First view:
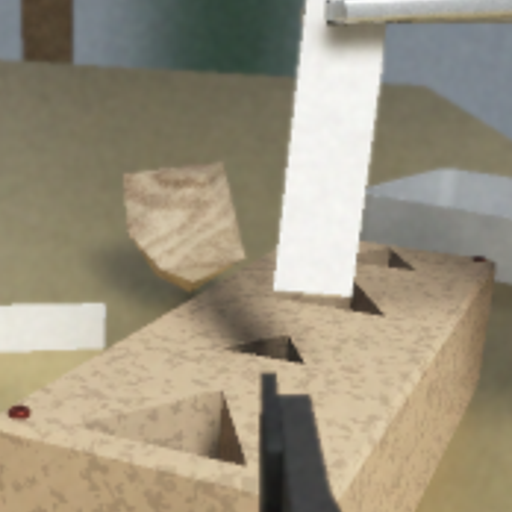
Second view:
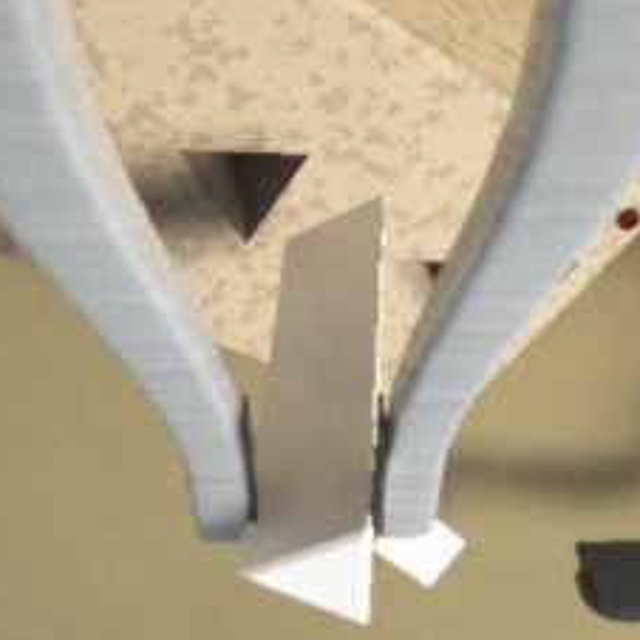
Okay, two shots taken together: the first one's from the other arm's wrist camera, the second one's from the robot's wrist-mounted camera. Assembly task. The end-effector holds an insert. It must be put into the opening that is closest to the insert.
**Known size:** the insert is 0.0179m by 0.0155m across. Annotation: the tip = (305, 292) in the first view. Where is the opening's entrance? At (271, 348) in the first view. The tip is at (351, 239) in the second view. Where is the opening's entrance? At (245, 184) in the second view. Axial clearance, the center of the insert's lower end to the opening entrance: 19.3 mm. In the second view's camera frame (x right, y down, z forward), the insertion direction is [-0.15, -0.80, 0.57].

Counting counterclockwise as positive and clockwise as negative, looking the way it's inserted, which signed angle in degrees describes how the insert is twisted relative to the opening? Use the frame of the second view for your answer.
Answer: 33.6°
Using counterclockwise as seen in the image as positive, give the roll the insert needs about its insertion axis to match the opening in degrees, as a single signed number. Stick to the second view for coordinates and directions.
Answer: -33.6
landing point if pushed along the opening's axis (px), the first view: (299, 372)
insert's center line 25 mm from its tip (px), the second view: (343, 334)
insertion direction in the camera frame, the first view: [-0.05, 0.94, 0.35]
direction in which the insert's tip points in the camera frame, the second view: [-0.01, -0.76, 0.65]
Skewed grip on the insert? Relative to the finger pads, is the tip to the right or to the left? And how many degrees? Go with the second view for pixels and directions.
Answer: 4.7° right
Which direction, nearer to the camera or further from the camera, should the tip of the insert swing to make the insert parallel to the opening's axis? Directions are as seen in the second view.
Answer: nearer
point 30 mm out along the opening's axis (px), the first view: (280, 229)
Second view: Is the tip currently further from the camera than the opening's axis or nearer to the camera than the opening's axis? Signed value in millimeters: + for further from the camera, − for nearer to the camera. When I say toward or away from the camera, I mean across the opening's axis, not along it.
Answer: -1.6
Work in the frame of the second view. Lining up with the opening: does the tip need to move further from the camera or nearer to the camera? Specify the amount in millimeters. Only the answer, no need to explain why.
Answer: 1.6 mm further
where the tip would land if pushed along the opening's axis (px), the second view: (339, 168)
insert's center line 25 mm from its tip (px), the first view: (319, 180)
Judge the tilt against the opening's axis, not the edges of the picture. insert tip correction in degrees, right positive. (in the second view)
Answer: -8.1
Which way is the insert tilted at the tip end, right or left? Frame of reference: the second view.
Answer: Right
